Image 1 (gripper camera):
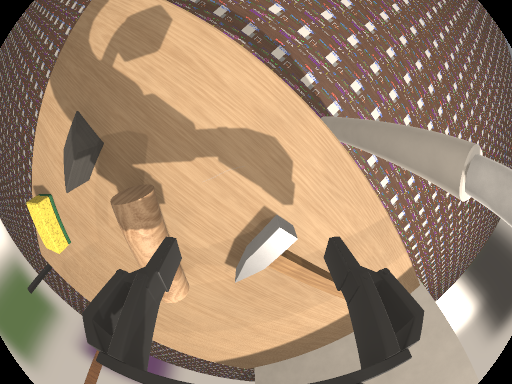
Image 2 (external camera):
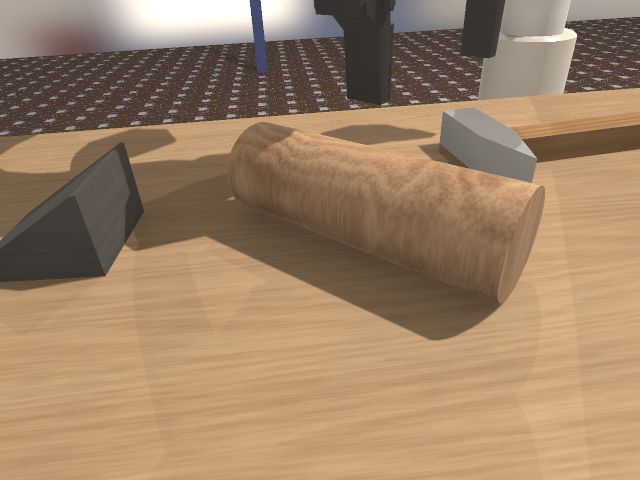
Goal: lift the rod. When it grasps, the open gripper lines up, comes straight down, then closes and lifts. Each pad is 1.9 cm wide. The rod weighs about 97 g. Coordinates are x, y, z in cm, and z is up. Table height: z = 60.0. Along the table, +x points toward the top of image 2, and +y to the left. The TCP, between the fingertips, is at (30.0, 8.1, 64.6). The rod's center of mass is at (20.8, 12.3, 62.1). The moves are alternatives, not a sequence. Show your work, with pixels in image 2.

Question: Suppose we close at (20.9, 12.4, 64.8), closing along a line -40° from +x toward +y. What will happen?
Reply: Open fingertips: (262, 181) and (431, 97)
Their height above the table: 4.8 cm
Way in: clear.
Between the pads: nothing. They close 0.7 cm short of it.
Answer: The fingers miss it, and close on air.

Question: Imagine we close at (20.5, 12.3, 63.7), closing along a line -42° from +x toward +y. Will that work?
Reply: Open fingertips: (266, 218) and (437, 124)
Their height above the table: 3.7 cm
Way in: clear.
The fingers overlap it by 0.4 cm from their tips.
They meet a corner or a slope.
That's too steep for friction to hold.
Answer: No.

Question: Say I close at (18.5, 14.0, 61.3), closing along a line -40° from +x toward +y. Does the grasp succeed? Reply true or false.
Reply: Open fingertips: (215, 325) and (400, 195)
Their height above the table: 1.3 cm
Way in: clear.
The fingers overlap it by 2.8 cm from their tips.
Width at the pads: 4.0 cm
Once gripped, the pads press on it head-on.
Weight: about 97 g
Center of mass: (367, 198), 0.1 cm horizontally from the middle of where it's gripped
The pads can hold that.
Answer: true

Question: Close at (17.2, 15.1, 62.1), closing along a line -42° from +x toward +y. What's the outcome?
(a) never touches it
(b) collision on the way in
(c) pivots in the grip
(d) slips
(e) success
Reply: Open fingertips: (158, 336) and (382, 194)
Their height above the table: 2.1 cm
Way in: a finger hits the rod at (404, 154).
Answer: b

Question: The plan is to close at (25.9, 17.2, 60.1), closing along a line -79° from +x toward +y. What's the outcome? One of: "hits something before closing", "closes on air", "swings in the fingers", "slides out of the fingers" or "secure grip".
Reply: Open fingertips: (162, 202) and (359, 178)
Their height above the table: 0.1 cm
Way in: a finger hits the wedge at (123, 142).
Answer: hits something before closing

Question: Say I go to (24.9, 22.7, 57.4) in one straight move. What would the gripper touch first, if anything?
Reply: Path of the gripper's tip: (430, 74) to (166, 247)
Height above the table: 4.6 cm to -2.6 cm
After 3.0 cm, a finger hits the rod at (324, 140).
Answer: The rod
